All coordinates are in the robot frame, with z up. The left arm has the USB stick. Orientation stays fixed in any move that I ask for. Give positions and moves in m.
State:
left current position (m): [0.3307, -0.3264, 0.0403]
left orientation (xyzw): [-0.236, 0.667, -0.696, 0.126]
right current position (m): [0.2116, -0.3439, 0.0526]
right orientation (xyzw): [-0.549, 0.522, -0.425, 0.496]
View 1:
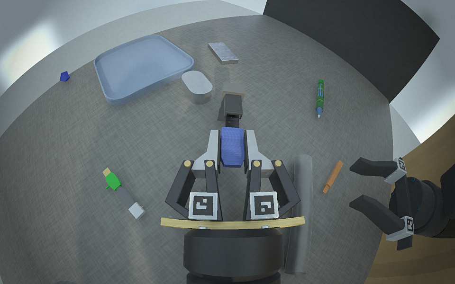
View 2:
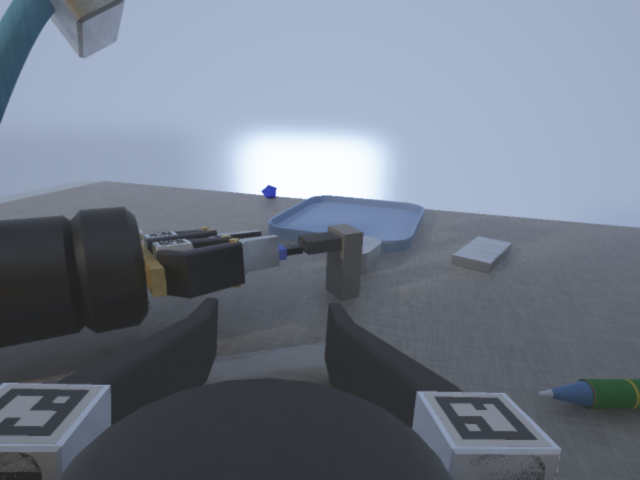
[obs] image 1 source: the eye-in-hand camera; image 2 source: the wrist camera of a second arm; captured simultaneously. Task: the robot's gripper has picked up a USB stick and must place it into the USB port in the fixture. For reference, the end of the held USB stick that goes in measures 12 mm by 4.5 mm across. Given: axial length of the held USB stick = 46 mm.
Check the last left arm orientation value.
[-0.236, 0.667, -0.696, 0.126]
